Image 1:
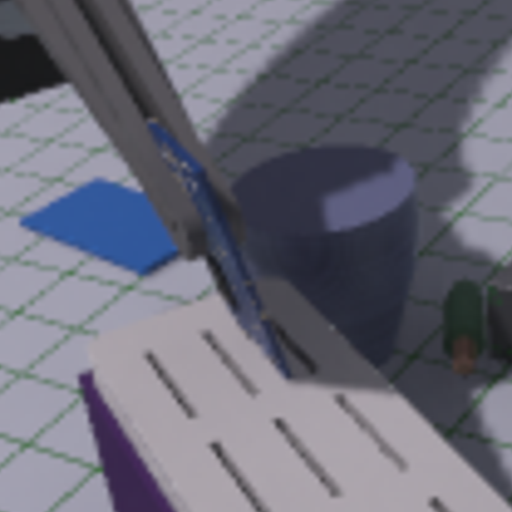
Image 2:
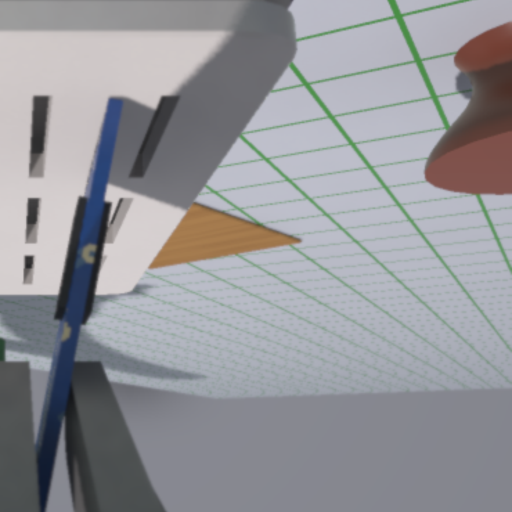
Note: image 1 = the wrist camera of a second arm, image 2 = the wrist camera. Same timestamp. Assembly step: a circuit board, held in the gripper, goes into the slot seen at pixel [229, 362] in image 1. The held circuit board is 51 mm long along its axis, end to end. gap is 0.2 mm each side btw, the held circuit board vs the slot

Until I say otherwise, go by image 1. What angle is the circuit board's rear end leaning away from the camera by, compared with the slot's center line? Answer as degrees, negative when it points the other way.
-3
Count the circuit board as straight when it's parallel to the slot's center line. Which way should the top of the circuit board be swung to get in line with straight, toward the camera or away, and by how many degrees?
Away from the camera, 3°
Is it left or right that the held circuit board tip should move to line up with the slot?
Left
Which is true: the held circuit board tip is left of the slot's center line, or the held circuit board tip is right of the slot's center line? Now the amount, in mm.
Right, 7 mm
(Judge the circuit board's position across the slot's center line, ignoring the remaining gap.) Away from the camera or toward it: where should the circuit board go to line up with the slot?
Toward it
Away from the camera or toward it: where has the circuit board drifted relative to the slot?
Away from it
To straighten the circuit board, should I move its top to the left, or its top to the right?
Top to the right
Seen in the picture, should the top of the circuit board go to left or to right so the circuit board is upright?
right
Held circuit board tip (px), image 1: (262,348)
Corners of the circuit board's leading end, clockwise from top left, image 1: (233,321), (240,317), (293,377), (286,381)
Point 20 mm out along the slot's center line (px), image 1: (213,278)
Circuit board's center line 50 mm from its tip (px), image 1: (175,147)
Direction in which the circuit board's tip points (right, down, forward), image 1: [0.34, 0.71, 0.61]
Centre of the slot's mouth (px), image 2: (39,141)
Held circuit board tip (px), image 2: (103,143)
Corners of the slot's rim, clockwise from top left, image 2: (32,95), (52,95), (43,177), (28,177)
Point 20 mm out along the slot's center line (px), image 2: (40,308)
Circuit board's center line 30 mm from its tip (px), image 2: (54,395)
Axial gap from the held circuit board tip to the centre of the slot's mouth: 0 mm
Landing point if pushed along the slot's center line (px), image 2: (103,141)
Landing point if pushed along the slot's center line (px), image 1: (262,349)
